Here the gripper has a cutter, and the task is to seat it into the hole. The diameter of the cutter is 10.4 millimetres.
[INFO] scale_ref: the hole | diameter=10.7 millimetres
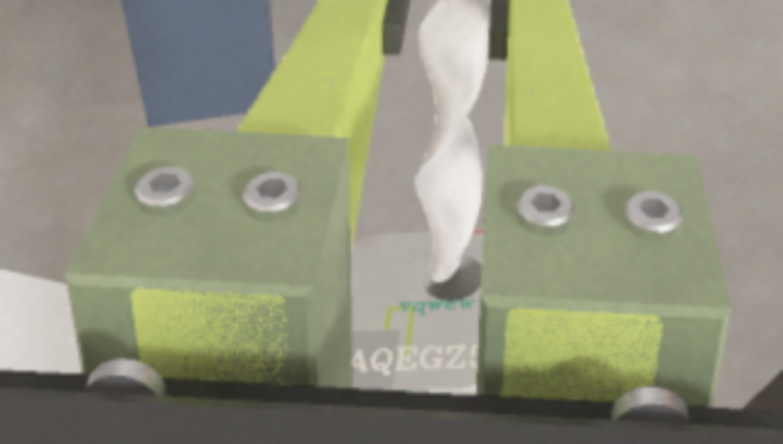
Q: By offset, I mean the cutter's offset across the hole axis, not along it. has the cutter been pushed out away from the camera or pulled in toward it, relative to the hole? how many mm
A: pulled in toward the camera, 7.1 mm
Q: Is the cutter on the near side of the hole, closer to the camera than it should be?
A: Yes
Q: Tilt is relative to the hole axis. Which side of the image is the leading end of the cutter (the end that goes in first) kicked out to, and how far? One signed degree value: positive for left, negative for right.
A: 7°
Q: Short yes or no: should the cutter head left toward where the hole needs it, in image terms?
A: No
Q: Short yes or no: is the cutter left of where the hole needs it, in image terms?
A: Yes
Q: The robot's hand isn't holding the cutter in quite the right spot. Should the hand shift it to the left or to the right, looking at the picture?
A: It should shift it to the right.
